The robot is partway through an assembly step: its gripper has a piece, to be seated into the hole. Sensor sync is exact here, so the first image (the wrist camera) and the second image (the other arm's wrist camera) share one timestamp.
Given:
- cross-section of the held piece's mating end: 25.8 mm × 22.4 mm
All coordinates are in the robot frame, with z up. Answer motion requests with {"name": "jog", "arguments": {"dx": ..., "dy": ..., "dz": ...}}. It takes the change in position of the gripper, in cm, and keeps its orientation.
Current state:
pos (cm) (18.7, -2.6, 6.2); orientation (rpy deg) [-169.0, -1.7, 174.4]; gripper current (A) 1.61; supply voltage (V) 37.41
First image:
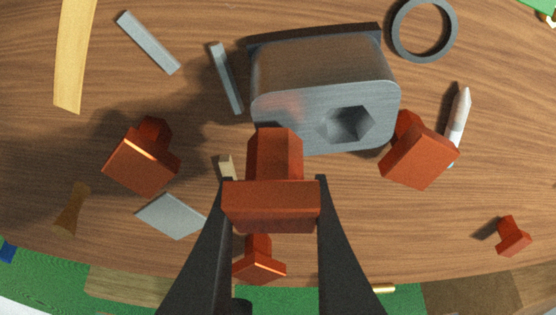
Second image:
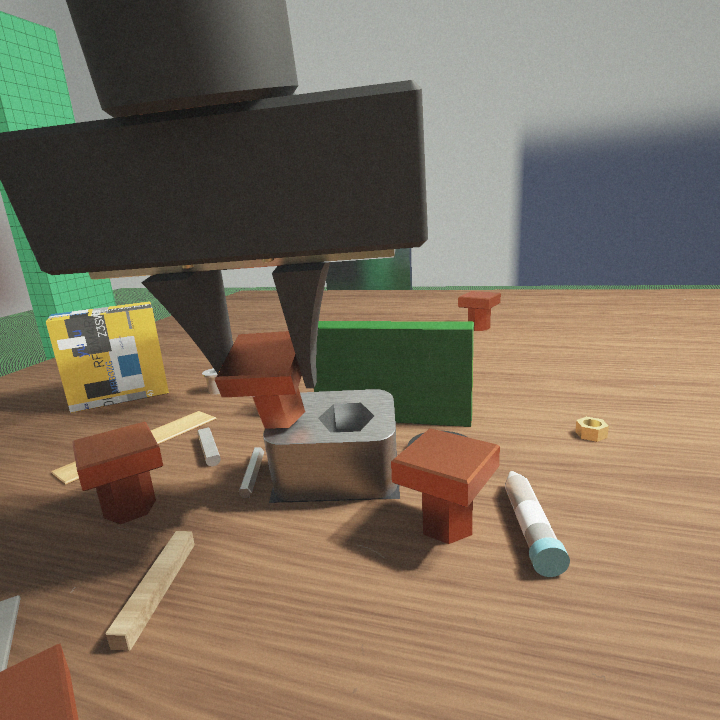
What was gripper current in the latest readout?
1.61 A
